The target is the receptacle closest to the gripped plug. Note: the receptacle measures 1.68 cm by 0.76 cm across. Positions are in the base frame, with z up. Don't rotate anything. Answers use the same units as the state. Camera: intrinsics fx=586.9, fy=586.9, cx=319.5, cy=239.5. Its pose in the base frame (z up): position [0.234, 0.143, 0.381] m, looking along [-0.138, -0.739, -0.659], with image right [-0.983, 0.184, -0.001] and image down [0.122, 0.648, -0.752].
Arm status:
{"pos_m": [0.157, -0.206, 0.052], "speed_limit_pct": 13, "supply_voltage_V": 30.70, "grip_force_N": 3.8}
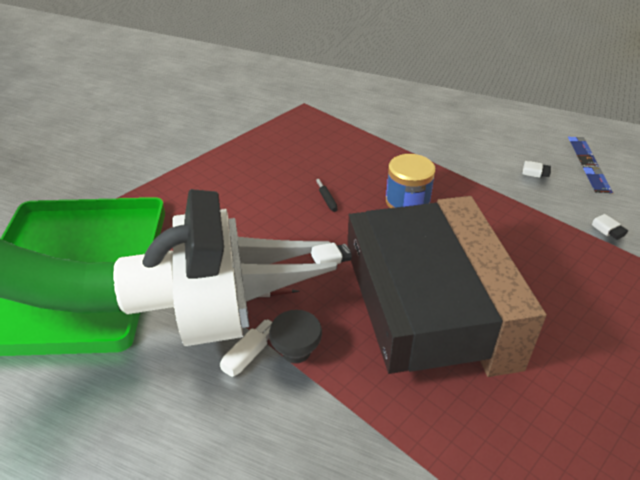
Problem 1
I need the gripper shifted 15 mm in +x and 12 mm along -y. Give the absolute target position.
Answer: [0.172, -0.218, 0.052]
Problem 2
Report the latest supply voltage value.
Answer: 30.70 V
